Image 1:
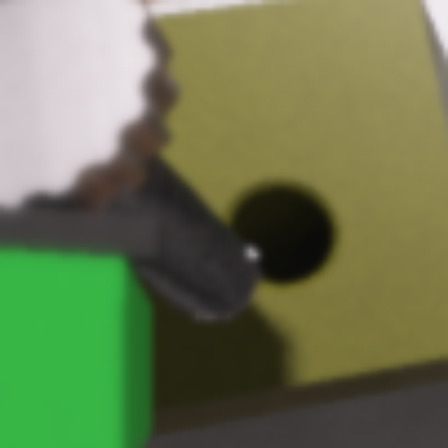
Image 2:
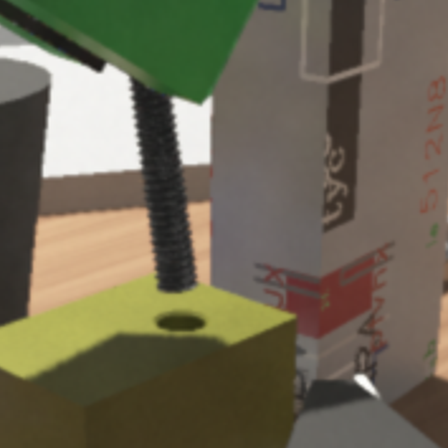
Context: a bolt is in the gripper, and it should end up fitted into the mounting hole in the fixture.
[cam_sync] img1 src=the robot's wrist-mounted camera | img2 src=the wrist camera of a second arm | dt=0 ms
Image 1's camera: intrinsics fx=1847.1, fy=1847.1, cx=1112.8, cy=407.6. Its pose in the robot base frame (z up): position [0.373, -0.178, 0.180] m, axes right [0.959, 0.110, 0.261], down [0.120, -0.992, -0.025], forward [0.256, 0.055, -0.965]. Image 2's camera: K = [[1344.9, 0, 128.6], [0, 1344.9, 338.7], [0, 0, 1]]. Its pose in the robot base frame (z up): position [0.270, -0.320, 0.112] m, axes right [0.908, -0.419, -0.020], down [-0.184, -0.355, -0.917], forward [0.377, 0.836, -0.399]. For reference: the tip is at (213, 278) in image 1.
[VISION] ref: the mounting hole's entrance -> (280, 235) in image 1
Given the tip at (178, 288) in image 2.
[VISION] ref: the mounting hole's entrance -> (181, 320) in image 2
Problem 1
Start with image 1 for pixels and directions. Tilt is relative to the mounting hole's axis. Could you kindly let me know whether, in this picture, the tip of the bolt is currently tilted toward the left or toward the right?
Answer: The tip is tilted toward the right.

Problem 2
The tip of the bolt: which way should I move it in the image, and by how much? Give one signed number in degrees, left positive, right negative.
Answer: 3°

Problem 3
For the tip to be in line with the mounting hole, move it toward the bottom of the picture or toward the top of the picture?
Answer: up

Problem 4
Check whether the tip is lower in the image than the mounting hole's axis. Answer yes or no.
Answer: yes

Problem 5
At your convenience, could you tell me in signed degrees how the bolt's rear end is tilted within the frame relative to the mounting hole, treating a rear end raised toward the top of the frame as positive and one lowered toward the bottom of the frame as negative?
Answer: +9°

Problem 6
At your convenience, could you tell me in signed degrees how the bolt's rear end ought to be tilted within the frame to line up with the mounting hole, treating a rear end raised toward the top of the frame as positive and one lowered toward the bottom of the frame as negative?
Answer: -9°

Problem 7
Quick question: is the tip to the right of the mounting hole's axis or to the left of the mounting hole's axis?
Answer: left

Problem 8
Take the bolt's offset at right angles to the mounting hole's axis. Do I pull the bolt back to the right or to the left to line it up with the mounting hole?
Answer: right
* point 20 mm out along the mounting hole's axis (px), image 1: (222, 197)
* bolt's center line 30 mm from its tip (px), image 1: (61, 134)
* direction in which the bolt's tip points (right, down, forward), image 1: [-0.21, 0.18, 0.96]
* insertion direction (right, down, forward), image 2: [0.02, 0.92, 0.40]
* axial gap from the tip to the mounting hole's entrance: 6.8 mm
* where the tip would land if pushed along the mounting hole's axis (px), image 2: (178, 334)
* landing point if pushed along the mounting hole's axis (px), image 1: (234, 287)

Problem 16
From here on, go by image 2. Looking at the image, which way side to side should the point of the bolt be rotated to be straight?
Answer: Left
